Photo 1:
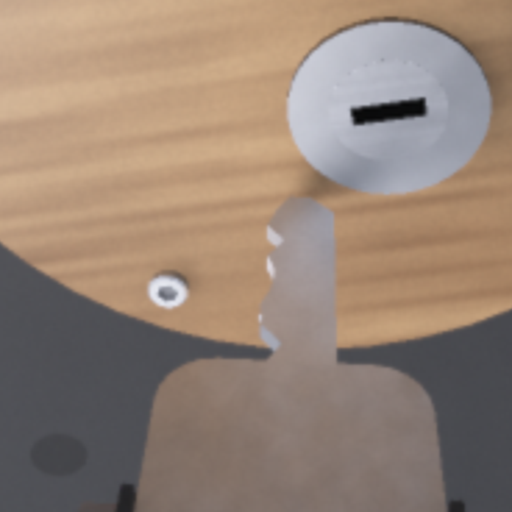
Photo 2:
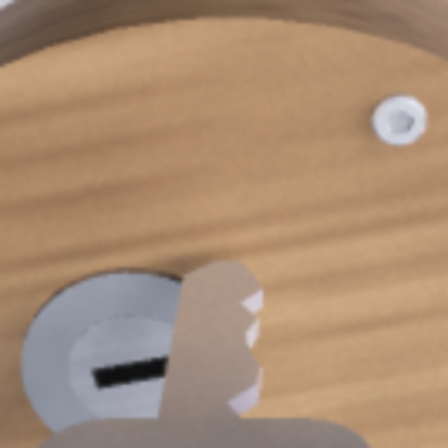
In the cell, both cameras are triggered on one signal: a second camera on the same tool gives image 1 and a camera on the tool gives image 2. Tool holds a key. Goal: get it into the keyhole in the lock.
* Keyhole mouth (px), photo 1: (388, 111)
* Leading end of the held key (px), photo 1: (299, 203)
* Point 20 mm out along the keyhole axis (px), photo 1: (399, 212)
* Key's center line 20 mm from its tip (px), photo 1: (296, 314)
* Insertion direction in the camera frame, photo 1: [0.05, -0.43, 0.90]
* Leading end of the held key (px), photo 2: (228, 269)
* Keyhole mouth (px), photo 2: (134, 372)
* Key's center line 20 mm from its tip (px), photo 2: (215, 376)
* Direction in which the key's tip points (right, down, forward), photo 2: [0.00, -0.39, 0.92]
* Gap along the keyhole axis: 1.2 mm
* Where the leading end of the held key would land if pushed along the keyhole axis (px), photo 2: (228, 264)
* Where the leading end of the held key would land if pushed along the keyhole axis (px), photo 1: (299, 197)
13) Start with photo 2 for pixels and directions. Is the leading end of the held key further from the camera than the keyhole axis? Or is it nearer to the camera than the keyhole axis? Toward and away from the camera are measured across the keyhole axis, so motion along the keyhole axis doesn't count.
Nearer
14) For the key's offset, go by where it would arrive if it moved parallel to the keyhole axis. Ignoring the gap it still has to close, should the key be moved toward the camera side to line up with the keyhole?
No
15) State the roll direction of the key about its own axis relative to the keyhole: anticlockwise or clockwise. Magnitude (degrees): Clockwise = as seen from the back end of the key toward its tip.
12 degrees clockwise
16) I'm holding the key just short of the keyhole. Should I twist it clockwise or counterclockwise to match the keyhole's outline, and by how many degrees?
Counterclockwise, 12 degrees.
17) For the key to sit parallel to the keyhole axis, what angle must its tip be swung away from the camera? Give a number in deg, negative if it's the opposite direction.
0
